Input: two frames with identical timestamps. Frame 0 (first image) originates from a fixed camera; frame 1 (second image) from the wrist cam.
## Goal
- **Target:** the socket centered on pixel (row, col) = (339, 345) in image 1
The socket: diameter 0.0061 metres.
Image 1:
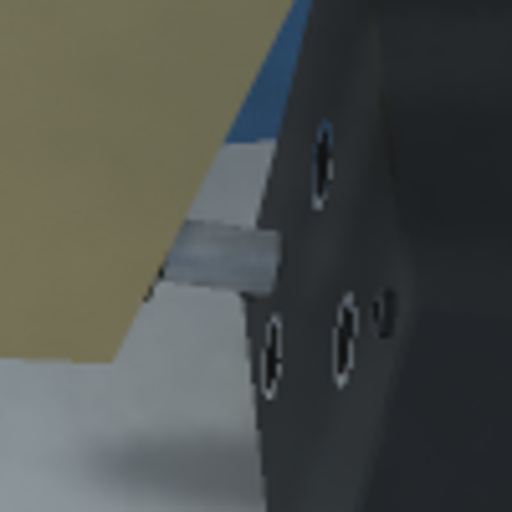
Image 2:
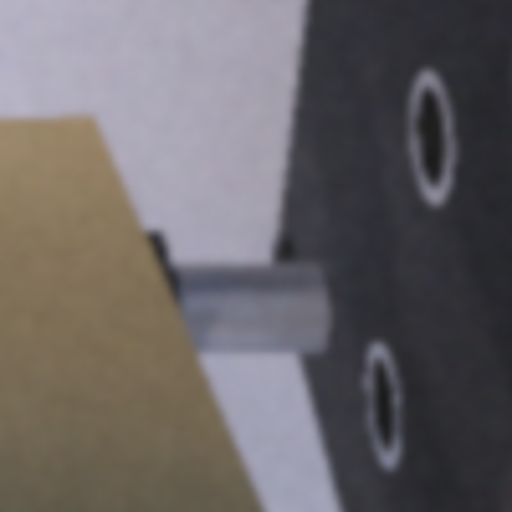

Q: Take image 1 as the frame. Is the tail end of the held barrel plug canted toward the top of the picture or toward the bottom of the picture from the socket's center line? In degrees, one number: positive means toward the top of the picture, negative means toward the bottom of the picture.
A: +3

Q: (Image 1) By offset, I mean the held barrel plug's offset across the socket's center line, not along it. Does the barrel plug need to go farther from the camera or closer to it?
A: Closer to the camera, by 6.7 mm.

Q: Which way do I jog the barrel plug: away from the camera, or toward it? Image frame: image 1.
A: toward

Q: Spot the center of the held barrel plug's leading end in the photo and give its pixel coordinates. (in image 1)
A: x=282, y=265

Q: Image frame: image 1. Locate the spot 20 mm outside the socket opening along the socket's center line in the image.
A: x=110, y=318

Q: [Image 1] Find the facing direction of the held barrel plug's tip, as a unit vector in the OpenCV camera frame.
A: [0.99, 0.13, 0.08]

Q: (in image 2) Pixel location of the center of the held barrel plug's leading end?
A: x=329, y=307

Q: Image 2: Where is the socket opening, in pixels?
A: x=383, y=404

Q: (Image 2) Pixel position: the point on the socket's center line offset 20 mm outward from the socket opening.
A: x=85, y=412

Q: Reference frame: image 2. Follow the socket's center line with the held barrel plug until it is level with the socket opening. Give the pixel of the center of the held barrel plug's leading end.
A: x=401, y=306

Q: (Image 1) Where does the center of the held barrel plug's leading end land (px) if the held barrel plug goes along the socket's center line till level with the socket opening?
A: x=336, y=270

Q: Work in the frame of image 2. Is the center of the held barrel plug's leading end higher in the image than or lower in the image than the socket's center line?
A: Higher

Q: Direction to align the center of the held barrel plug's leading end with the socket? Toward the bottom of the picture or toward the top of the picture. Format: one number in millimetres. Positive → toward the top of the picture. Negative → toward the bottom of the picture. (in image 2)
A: -6.0
